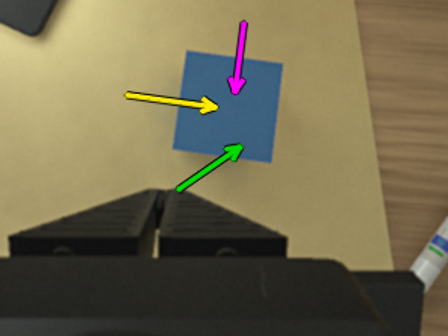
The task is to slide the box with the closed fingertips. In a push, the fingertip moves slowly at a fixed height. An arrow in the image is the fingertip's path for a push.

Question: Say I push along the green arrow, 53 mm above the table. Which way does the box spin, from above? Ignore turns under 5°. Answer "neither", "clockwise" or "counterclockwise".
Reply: counterclockwise
